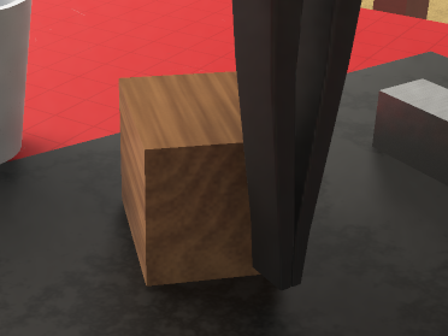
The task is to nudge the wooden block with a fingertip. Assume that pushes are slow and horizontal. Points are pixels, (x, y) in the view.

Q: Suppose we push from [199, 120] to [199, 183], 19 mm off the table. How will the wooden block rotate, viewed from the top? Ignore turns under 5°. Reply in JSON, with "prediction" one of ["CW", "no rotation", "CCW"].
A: {"prediction": "no rotation"}
